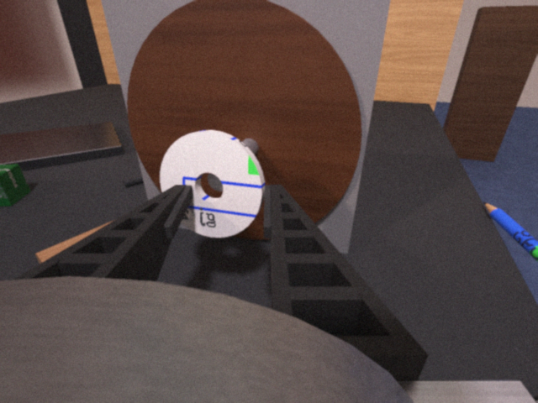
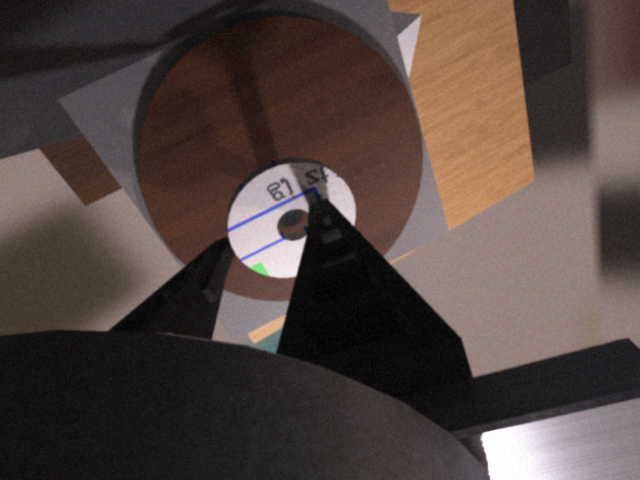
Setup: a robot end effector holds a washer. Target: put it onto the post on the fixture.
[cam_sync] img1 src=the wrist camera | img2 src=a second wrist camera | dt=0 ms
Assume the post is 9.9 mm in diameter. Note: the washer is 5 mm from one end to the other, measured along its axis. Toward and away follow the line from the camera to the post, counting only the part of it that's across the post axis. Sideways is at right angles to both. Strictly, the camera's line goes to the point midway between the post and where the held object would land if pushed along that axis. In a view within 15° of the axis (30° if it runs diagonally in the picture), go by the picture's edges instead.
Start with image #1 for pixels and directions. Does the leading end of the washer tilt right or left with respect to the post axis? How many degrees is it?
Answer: 7 degrees right
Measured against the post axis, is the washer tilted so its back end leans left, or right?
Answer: Left
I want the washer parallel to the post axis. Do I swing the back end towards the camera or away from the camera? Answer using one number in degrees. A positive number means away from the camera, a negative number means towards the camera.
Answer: 7
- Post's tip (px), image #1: (218, 180)
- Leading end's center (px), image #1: (214, 184)
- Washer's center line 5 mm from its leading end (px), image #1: (208, 187)
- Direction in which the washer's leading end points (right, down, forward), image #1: [0.25, -0.32, 0.92]
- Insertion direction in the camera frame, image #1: [0.25, -0.48, 0.84]
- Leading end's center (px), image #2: (291, 218)
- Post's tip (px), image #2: (288, 214)
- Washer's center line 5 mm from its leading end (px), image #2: (295, 225)
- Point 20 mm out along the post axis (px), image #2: (298, 235)
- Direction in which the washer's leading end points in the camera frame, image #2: [-0.30, -0.52, 0.80]
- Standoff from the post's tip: 3.9 mm
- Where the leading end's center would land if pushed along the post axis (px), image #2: (289, 214)
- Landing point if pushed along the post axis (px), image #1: (217, 180)
